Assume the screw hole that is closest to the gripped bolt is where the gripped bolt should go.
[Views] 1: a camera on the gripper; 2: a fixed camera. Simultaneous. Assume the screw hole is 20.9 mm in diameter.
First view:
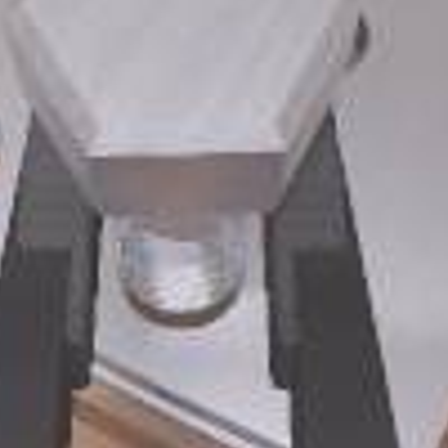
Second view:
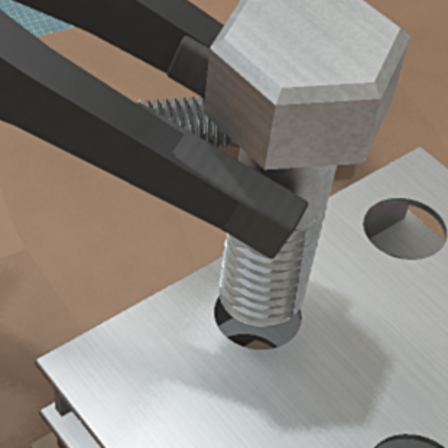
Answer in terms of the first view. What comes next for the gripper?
It's lined up and straight, so slide it straight in.
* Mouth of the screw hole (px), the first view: (181, 270)
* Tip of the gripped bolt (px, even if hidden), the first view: (181, 256)
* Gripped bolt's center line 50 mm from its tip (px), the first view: (182, 116)
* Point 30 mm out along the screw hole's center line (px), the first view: (181, 203)
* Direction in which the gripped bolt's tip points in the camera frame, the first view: [0.02, 0.58, 0.82]
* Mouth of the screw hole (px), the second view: (257, 314)
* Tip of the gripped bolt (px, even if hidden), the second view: (260, 295)
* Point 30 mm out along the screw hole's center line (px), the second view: (273, 230)
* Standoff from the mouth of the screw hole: 7.3 mm
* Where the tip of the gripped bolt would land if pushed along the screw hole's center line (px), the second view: (257, 314)
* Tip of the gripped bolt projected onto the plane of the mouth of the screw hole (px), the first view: (181, 271)

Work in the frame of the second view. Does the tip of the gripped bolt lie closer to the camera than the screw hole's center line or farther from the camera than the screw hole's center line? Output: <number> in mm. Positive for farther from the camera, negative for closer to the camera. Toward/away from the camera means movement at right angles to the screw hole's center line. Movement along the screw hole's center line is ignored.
0.0
